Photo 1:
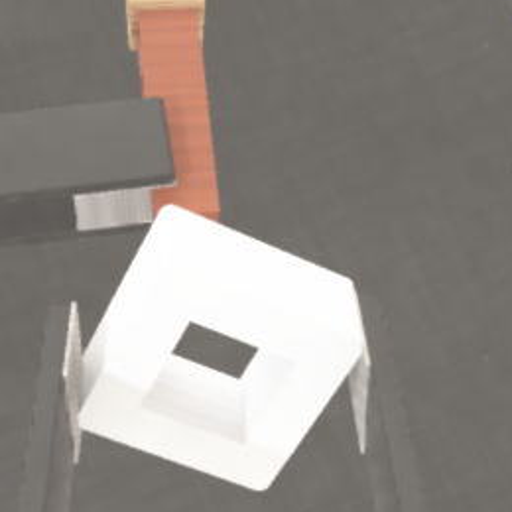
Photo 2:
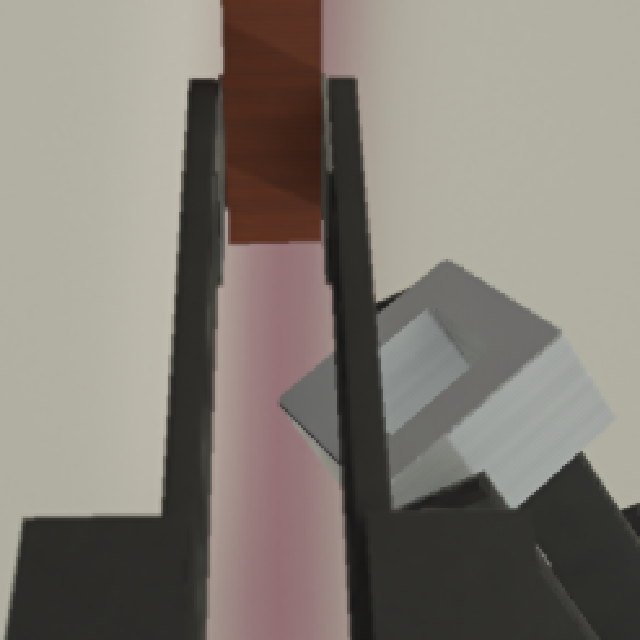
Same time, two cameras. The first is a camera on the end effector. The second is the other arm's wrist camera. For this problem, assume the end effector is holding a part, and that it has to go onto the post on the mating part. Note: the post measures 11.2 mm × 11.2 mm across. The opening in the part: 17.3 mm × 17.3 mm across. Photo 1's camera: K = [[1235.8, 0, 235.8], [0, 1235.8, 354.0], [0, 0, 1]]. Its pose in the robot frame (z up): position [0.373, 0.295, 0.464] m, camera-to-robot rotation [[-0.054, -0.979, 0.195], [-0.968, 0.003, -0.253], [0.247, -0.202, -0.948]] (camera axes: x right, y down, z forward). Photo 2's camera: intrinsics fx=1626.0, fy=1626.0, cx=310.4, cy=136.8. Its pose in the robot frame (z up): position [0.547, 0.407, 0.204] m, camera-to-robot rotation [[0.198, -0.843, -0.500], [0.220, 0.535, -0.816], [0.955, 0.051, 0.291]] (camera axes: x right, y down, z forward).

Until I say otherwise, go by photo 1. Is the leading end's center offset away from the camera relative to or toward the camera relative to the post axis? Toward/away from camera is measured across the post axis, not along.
Toward
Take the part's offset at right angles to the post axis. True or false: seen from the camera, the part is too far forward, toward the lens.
True
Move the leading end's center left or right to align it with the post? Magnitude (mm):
3.2 mm left
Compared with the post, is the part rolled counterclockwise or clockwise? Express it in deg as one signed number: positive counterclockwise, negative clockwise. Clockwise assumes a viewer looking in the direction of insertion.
-25
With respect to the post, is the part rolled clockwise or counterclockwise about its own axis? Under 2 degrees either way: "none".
Clockwise
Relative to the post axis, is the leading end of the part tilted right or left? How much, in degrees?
3 degrees right
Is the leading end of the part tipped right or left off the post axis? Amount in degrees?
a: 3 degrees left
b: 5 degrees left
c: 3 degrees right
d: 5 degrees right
c
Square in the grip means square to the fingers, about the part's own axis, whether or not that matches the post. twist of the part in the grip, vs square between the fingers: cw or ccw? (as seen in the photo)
cw
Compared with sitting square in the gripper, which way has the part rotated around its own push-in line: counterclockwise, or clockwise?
It has rotated clockwise, by 28 degrees.
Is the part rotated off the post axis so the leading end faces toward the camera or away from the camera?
Away
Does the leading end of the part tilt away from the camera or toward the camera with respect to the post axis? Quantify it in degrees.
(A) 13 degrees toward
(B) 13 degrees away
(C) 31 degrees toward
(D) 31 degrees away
D
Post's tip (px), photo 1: (186, 228)
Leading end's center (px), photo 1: (215, 321)
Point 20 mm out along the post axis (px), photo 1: (196, 330)
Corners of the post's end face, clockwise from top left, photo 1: (155, 214), (219, 211), (215, 241), (154, 244)
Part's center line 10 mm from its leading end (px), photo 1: (216, 360)
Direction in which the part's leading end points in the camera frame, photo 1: [-0.03, -0.60, 0.80]
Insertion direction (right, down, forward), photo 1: [-0.10, -0.92, 0.38]
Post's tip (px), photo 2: (273, 216)
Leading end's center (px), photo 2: (412, 367)
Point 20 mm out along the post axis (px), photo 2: (274, 341)
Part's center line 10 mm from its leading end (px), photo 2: (447, 418)
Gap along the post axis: 26.7 mm
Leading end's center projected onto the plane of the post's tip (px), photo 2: (420, 203)
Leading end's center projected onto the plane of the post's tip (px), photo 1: (199, 174)
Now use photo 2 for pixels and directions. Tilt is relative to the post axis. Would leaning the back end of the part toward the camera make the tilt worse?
Yes
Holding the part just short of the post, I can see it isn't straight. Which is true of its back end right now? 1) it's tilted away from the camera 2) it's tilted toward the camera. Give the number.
2
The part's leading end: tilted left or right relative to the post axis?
Left
